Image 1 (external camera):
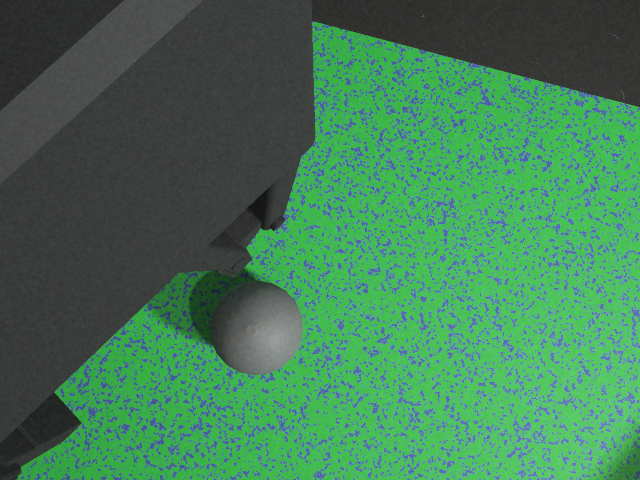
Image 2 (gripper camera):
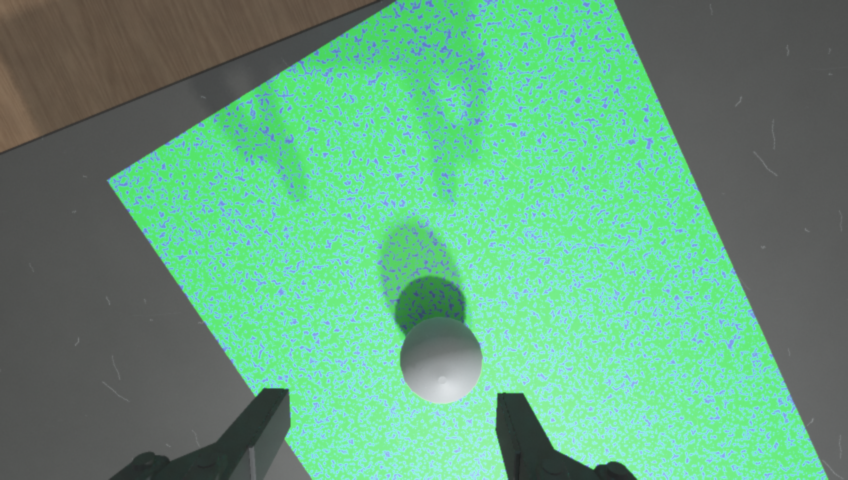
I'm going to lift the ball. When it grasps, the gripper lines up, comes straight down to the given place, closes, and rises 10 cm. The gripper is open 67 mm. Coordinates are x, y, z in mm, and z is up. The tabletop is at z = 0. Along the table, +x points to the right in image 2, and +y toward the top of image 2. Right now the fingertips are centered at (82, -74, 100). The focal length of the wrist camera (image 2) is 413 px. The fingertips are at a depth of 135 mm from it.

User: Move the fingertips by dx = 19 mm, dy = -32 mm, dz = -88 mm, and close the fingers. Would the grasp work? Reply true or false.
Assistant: true

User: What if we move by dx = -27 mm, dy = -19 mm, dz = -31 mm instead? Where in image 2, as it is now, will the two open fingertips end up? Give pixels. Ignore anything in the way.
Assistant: (251, 405) and (415, 408)

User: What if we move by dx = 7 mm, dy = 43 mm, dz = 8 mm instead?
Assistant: (297, 286) and (529, 290)
